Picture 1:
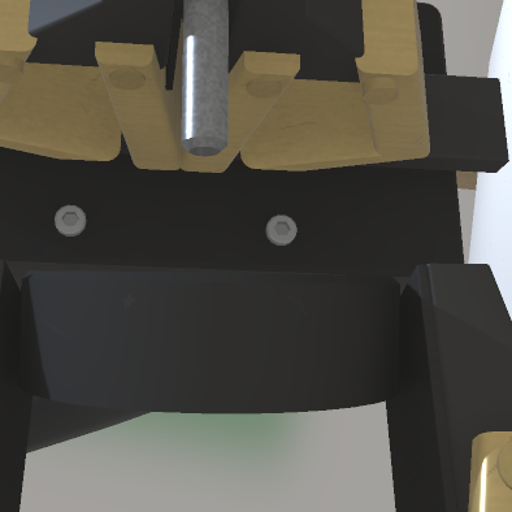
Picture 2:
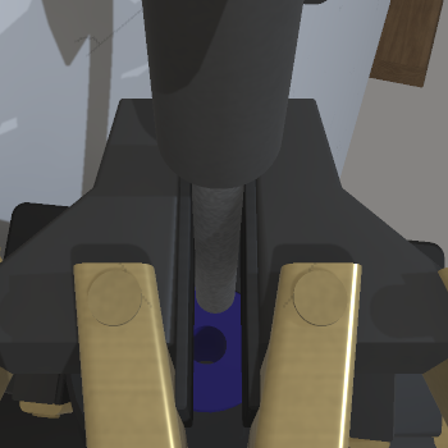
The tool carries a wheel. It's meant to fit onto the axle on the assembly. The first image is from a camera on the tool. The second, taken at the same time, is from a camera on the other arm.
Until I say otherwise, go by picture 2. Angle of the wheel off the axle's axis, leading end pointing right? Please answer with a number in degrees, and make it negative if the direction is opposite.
1

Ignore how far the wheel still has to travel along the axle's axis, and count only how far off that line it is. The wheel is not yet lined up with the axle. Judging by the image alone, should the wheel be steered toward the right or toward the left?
Toward the right

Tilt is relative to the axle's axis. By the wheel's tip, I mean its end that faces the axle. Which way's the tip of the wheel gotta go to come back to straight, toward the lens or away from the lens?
Toward

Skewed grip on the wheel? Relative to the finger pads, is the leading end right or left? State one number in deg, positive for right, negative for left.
0

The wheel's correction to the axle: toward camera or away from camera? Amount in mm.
Away from camera, 2.7 mm.

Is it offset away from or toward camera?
Toward
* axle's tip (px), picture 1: (204, 151)
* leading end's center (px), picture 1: (210, 273)
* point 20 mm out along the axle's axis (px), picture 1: (201, 334)
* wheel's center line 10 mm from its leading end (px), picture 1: (209, 365)
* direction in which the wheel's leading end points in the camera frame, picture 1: [0.01, -1.00, 0.05]
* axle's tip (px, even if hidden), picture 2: (215, 295)
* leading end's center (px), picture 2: (206, 344)
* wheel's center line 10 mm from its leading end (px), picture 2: (205, 373)
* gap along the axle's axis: 13.0 mm
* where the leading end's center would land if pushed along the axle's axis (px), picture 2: (206, 316)
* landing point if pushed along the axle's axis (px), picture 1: (211, 159)
